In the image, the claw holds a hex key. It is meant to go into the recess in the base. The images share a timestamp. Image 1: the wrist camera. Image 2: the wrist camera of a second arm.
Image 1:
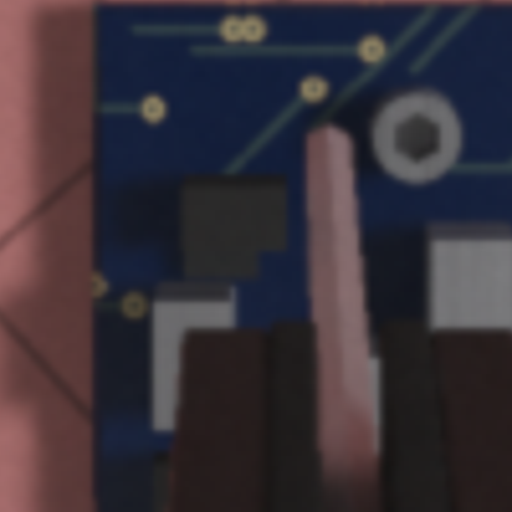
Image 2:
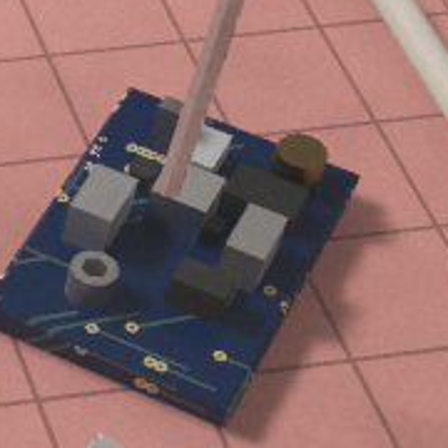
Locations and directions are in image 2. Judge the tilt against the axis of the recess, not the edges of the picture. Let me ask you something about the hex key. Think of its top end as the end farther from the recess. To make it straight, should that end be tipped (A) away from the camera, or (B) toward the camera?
B

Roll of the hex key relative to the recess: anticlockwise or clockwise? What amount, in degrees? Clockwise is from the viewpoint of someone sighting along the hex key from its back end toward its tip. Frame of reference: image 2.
Hard to tell from this view: probably between 7° clockwise and 22° anticlockwise. I'd look again from closer, or from another side.

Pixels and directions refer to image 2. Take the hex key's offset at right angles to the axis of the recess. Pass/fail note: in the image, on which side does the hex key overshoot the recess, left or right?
Right

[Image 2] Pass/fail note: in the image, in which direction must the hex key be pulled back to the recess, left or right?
Left

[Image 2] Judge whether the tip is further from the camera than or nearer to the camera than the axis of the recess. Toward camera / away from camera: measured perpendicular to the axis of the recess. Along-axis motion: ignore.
Nearer

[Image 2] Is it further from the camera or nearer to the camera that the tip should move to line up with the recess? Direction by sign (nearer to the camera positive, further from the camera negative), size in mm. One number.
-4
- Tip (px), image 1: (327, 147)
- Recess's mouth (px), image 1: (417, 138)
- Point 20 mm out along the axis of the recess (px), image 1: (434, 187)
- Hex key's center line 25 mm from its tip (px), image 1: (335, 275)
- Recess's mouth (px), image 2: (94, 267)
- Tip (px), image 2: (167, 191)
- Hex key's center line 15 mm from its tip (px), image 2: (199, 96)
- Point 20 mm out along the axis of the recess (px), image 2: (123, 162)
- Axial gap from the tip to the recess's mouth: 21 mm
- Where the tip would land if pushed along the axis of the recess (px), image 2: (135, 301)
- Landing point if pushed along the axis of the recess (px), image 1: (321, 100)
